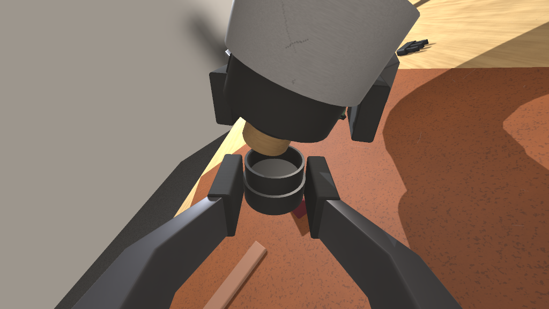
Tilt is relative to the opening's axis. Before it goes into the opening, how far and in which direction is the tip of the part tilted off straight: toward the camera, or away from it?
4° away from the camera

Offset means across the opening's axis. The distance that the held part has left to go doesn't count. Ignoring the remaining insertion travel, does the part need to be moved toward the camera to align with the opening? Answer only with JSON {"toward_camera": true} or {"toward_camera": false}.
{"toward_camera": true}

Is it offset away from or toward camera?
Away

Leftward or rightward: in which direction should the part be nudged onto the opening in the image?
Rightward

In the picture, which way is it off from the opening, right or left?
left

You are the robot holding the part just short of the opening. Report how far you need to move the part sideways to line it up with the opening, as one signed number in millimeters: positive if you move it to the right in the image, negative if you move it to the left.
+5.2 mm

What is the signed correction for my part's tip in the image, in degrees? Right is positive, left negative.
20°
